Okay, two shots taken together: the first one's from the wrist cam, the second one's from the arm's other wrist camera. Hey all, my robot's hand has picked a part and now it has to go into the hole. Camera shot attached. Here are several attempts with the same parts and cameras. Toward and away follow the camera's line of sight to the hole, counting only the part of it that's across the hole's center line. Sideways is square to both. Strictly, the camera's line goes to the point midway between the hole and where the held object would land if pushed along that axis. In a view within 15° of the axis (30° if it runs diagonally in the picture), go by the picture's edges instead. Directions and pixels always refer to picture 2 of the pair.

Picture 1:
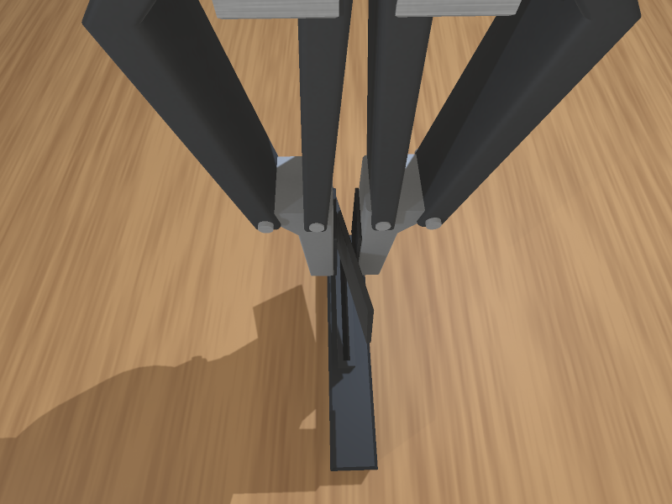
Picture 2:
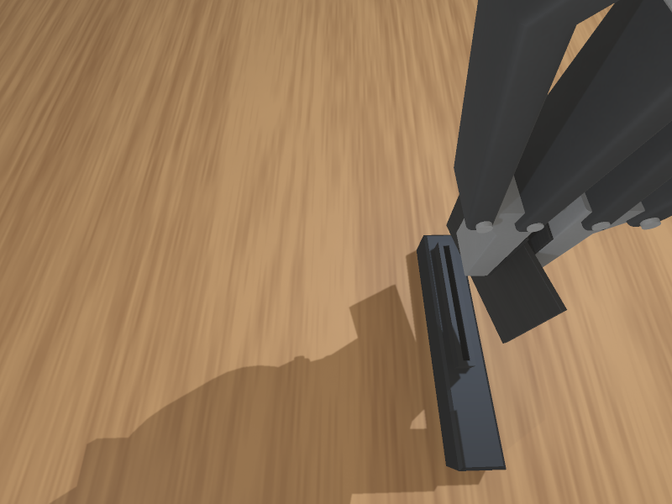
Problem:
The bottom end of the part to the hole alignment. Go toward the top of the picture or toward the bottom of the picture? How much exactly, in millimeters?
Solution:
Down, 2.0 mm
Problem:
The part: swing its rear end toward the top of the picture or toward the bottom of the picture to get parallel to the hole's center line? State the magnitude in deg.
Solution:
0 degrees
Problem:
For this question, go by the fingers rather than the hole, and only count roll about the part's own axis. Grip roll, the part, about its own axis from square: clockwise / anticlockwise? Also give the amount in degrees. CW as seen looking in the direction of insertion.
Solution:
Anticlockwise, 14 degrees
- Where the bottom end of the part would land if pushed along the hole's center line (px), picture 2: [458, 295]

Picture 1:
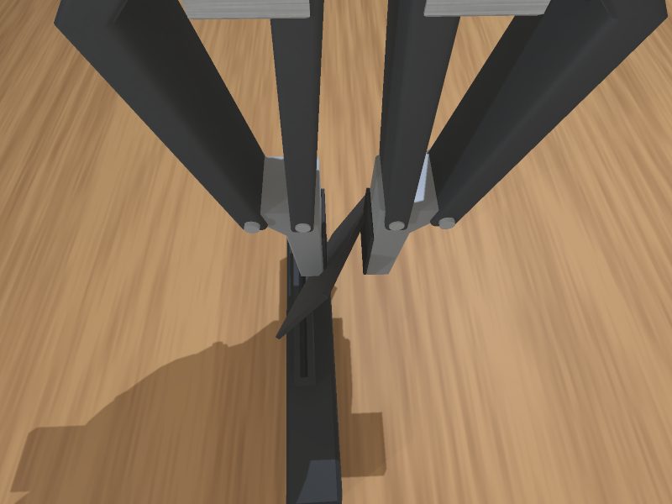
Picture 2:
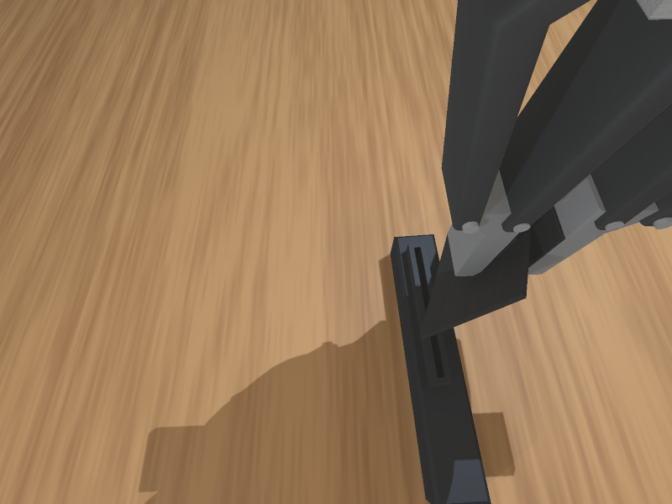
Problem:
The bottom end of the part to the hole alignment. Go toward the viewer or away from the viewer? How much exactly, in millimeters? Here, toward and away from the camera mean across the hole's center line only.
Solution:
Toward, 10.7 mm
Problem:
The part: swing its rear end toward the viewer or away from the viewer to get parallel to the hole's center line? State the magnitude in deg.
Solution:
Toward, 18 degrees
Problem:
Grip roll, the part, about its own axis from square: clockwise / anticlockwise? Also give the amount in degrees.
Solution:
Clockwise, 26 degrees
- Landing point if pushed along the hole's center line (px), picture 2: [432, 287]

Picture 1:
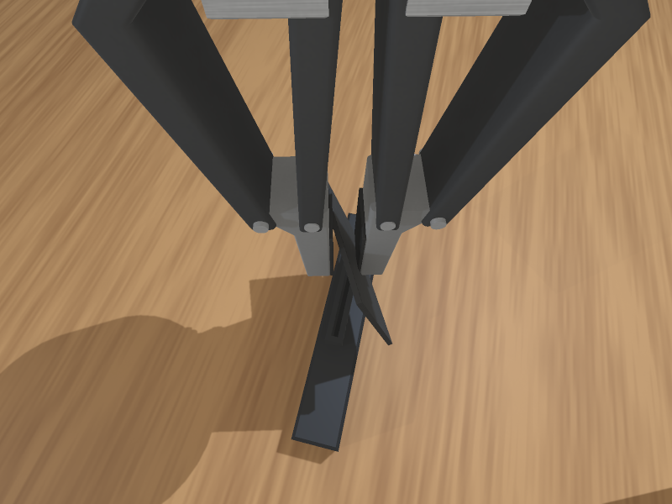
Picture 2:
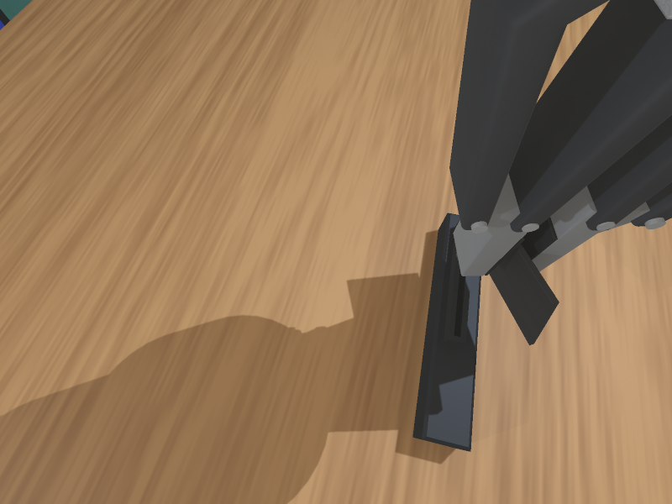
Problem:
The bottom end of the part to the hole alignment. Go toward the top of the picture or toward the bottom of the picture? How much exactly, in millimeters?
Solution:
Up, 9.8 mm
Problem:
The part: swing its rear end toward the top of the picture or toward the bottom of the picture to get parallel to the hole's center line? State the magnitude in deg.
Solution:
Down, 4 degrees
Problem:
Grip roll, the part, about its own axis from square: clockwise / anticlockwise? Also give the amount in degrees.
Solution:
Anticlockwise, 13 degrees
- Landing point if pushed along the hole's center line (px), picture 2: [482, 293]

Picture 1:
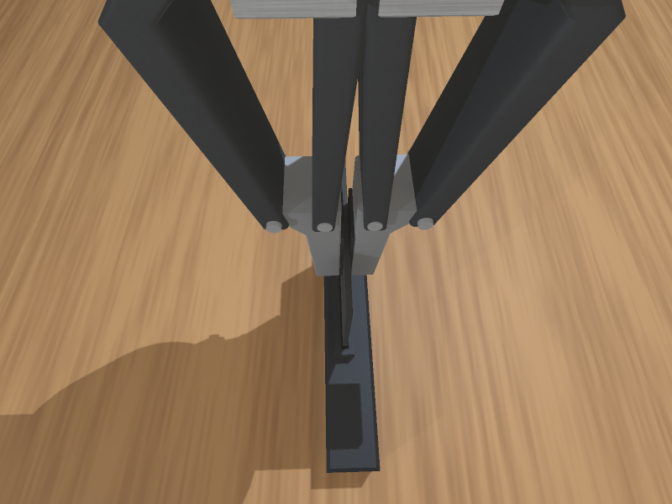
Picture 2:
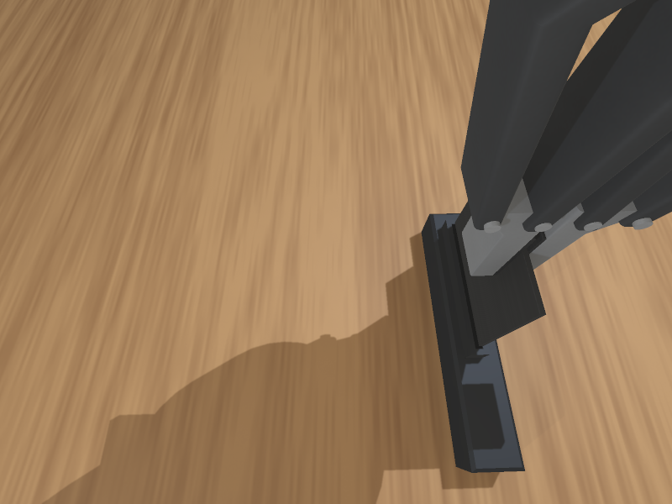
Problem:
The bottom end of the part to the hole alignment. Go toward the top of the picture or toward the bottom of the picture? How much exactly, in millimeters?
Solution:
0.0 mm
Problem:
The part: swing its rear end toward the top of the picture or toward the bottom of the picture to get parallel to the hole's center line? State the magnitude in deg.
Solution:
0 degrees
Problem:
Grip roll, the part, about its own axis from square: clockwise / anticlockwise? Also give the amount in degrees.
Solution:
0 degrees
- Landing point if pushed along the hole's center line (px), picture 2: [466, 281]
